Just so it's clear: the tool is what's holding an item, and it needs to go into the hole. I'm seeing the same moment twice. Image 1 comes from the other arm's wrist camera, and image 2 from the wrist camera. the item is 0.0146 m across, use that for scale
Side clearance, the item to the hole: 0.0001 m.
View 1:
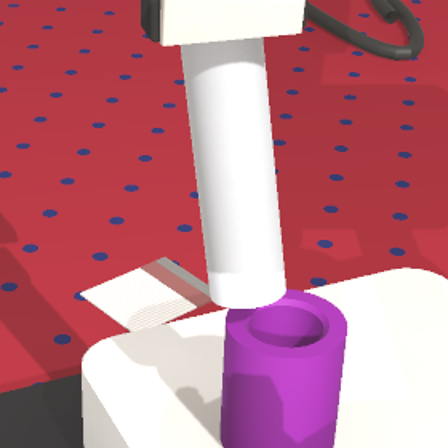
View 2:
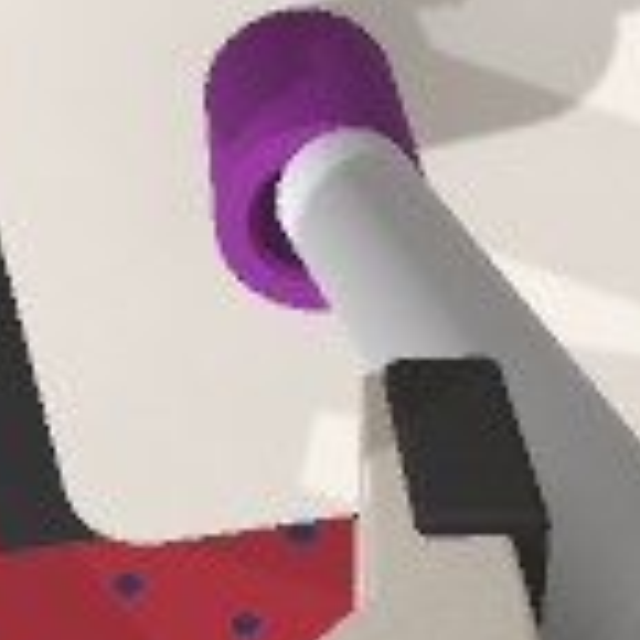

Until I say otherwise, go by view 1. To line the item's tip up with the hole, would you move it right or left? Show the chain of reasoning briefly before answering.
Tip at (248, 292), hole at (286, 322)
Gap along the axis ≈ 7.3 mm
Pushed straight in, it lands at (246, 323)
Its miss has a component of 39.8 px left
Scale that way ≈ 5.13 px/mm
Offset = 39.8 / 5.13 = 7.8 mm
So: Right

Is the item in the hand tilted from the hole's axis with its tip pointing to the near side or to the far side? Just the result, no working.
Near side

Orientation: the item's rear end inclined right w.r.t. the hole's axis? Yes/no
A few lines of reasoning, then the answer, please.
Tip at (248, 292)
30 mm back along its center line: (232, 143)
If it were straight, that would be at (256, 152)
The difference has a component of 25.4 px left
At about 5.54 px/mm, that's 25.4 / 5.54 = 4.6 mm
Its rear end leans asin(4.6 / 30) = 9° that way, so its tip points right
So: No
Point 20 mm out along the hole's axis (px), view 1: (293, 234)
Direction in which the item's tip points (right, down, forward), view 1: [0.13, 0.91, 0.40]
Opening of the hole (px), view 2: (323, 220)
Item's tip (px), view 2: (345, 194)
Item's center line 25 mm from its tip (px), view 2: (430, 315)
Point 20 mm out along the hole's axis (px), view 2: (344, 330)
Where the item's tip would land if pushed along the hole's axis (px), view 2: (337, 158)
